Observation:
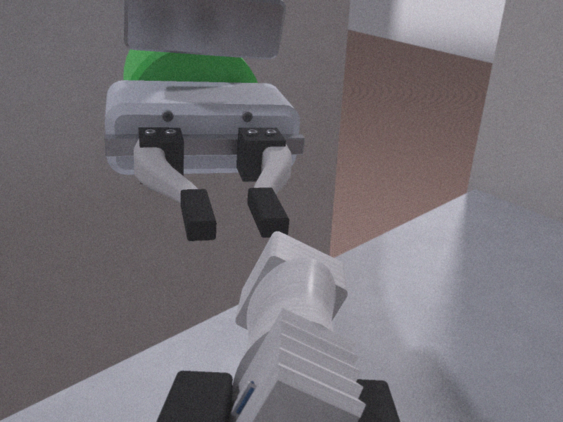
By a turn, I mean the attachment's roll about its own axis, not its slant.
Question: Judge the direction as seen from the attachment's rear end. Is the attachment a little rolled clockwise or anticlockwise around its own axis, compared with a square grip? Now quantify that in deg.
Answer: Clockwise, 24.7°

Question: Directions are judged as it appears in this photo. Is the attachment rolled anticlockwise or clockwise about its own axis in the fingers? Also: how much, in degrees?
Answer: Clockwise, 24.7°
